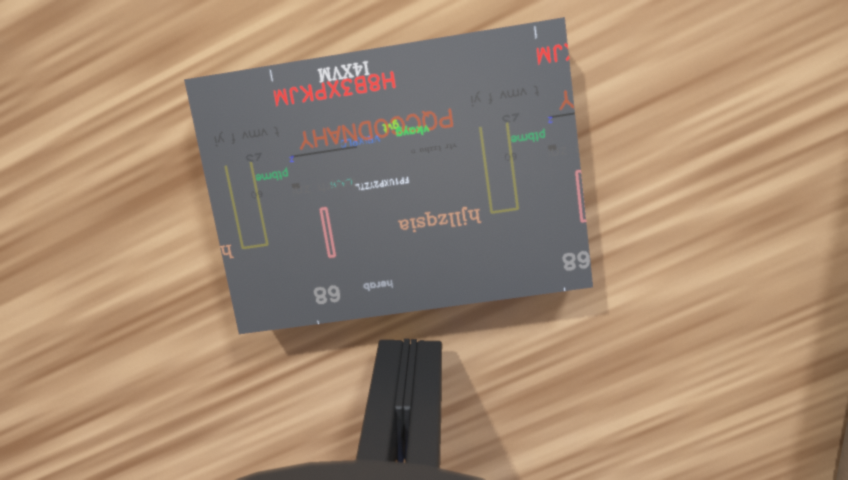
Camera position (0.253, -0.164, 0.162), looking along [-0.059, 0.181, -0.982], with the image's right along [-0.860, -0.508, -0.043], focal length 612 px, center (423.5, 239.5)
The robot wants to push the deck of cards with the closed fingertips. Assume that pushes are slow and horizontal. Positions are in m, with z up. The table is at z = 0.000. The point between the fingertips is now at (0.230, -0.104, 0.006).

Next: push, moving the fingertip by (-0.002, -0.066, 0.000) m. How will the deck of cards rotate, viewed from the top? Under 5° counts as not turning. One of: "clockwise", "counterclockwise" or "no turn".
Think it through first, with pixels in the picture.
The push goes from (410, 364) to (550, 157).
In the picture, it goes mostly up.
The center of mass is at (395, 181).
The push's line passes right of the center of mass.
Pushing up, right of the center of mass, turns it counterclockwise.
Answer: counterclockwise
